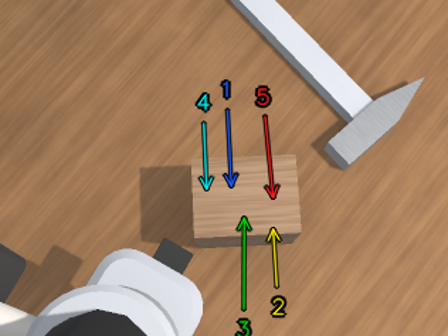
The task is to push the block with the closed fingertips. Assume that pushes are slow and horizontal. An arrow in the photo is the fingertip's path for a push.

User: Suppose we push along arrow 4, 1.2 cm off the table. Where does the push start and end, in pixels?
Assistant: From (203, 123) to (206, 189)

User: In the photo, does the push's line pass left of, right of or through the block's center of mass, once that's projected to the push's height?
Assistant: Left of it

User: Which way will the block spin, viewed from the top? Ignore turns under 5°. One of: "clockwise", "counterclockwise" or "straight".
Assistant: counterclockwise
